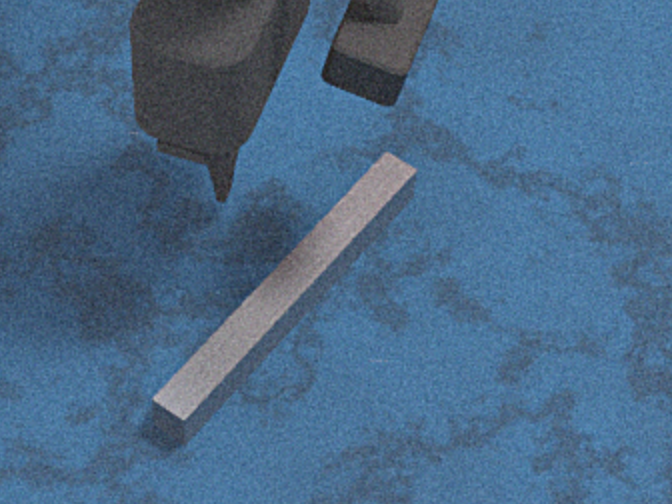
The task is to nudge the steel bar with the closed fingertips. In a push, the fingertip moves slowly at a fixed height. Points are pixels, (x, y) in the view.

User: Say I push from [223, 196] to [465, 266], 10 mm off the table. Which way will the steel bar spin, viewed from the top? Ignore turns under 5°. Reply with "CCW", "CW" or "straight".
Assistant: CW
